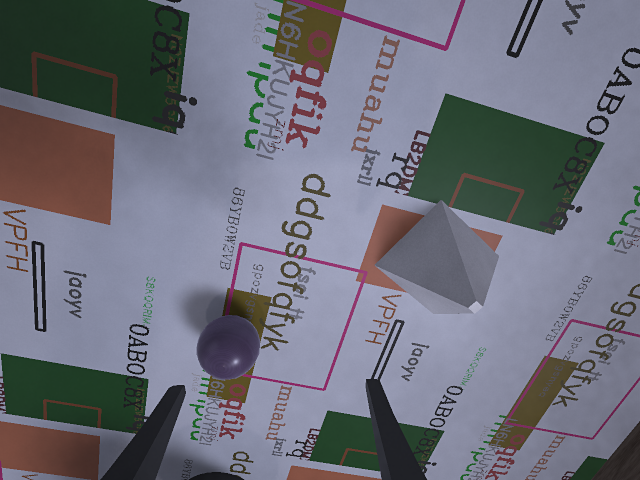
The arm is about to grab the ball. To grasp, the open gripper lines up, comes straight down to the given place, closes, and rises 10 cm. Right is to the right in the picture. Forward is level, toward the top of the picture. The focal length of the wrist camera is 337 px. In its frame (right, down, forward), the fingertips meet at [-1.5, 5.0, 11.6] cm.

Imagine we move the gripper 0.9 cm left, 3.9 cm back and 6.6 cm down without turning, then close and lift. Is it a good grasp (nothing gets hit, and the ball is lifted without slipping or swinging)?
No
